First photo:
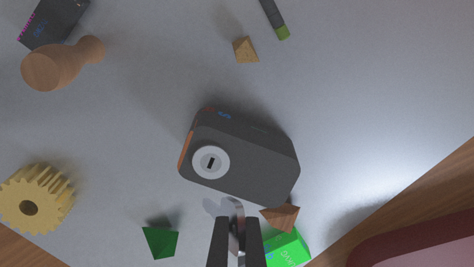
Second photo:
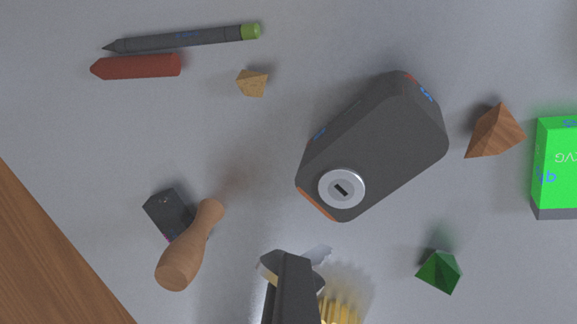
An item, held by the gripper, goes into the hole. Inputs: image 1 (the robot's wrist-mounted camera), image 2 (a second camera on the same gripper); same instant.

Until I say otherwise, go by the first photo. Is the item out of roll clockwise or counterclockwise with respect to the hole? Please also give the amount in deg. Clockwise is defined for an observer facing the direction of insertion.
21 deg counterclockwise
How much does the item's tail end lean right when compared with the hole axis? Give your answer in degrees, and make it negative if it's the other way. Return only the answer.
+16
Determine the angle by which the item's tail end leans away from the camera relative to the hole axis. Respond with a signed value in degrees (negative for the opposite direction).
-26
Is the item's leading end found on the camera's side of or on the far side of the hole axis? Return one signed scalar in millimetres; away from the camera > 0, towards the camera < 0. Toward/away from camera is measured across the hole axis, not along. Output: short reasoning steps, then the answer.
The first photo: tip at (204, 204), hole at (210, 163)
The second photo: tip at (329, 249), hole at (341, 190)
Let g be the gap along the axis, d the offset away from the first photo's camera, and s the offset to the right in the first photo
s ≈ 0.2 mm
In the first photo it looks 20.5 mm out along the axis: 0.47 g + 0.88 d = 20.5
In the second photo it looks -0.7 mm across the axis (right is positive): 0.89 d + 0.45 s = -0.7
Solving: g = 45.3 mm, d = -0.9 mm
So: -0.9
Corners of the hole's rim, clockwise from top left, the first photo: (211, 156), (215, 158), (210, 169), (206, 167)
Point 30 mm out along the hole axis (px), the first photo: (206, 189)
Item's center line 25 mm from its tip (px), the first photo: (219, 215)
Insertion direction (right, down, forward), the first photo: [0.01, -0.39, 0.92]
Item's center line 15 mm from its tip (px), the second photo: (318, 256)
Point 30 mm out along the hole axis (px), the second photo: (334, 227)
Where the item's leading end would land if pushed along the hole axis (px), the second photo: (339, 188)
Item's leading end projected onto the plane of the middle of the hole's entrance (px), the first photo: (211, 161)
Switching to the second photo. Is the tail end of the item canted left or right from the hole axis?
Left
